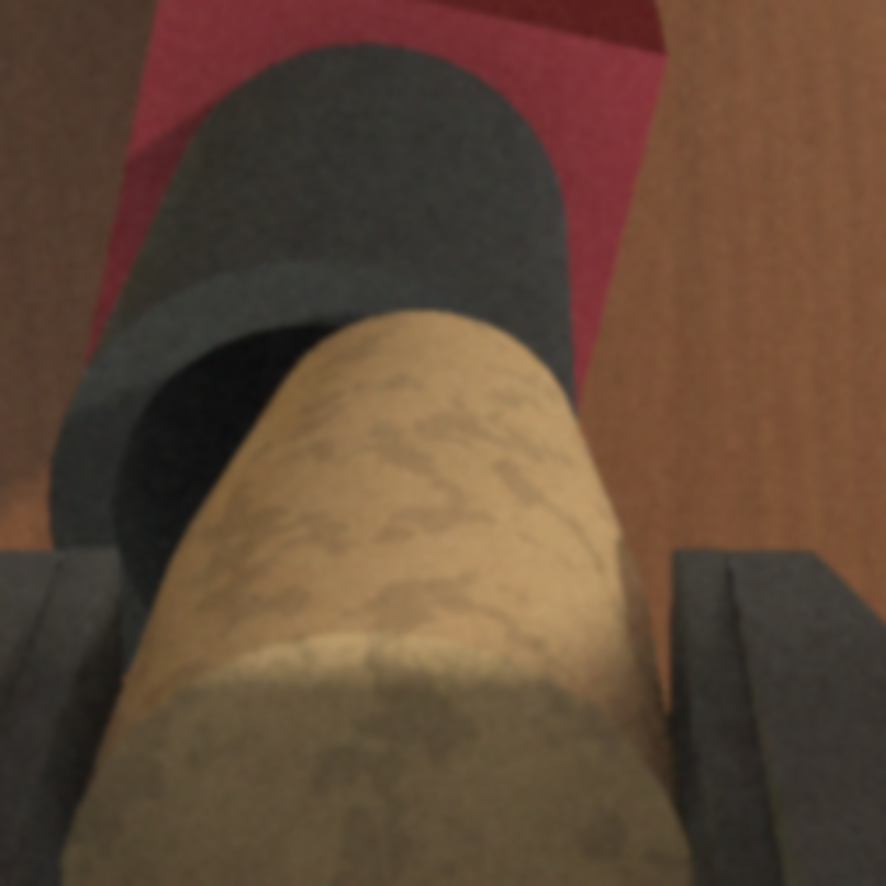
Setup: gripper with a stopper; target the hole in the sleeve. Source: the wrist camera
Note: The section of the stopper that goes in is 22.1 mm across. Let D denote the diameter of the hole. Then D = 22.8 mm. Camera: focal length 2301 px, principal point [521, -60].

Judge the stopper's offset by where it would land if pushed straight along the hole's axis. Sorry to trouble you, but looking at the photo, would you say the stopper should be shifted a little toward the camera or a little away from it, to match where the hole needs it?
away

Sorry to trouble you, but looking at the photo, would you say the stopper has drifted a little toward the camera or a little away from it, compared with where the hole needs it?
toward

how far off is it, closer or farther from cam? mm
closer, 7.7 mm

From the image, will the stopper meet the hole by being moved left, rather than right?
Yes

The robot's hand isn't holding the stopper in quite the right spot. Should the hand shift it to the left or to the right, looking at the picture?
It should shift it to the left.

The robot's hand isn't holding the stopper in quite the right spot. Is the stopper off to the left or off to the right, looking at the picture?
It's off to the right.
